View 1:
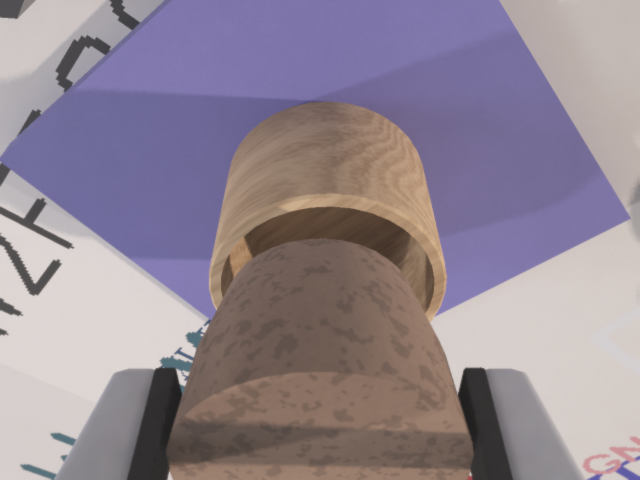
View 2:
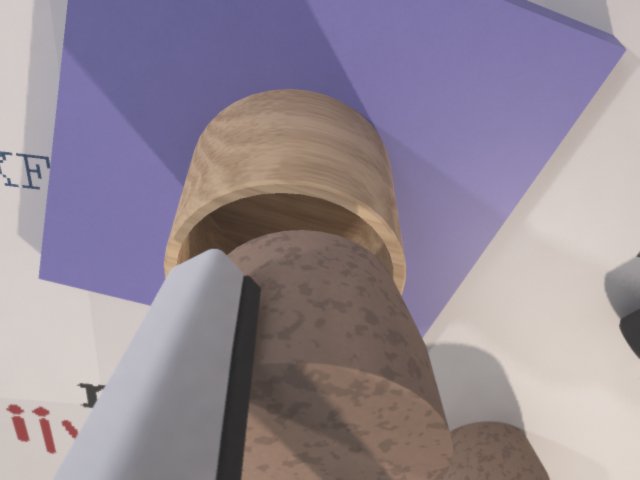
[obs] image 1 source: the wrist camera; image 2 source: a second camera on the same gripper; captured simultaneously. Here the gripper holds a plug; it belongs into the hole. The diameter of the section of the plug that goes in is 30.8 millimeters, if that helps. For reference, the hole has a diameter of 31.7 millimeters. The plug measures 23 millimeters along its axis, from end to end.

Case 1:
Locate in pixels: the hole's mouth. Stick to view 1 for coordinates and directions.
[327, 291]
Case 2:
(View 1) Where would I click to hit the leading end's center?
[319, 310]
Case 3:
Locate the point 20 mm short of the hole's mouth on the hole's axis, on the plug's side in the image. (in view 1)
[329, 405]
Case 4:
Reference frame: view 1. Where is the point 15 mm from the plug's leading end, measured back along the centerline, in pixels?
[319, 403]
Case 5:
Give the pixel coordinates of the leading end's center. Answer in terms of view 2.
[302, 303]
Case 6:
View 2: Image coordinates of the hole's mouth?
[285, 280]
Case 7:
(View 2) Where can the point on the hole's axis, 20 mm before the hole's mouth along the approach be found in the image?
[278, 394]
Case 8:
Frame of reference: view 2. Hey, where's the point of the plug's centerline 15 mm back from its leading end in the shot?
[299, 396]
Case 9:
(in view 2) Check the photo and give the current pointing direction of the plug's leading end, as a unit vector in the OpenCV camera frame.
[0.00, -0.64, 0.77]
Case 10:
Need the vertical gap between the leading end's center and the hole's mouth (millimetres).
7
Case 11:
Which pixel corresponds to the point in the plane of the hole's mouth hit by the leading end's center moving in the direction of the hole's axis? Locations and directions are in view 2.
[303, 265]
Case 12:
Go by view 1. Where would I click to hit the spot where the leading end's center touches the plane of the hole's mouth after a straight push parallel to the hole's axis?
[319, 272]
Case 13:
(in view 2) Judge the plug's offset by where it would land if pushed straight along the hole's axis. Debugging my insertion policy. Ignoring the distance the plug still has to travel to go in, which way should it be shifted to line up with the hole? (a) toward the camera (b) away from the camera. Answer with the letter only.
b
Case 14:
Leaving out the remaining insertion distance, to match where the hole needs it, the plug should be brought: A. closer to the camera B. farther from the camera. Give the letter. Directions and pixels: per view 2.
B
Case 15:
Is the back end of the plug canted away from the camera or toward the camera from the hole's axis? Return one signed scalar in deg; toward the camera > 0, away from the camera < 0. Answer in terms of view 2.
0
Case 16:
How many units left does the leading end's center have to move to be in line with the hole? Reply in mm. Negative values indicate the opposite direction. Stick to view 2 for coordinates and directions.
+3
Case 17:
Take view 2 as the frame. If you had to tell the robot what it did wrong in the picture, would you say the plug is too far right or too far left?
I'd say it's too far right.
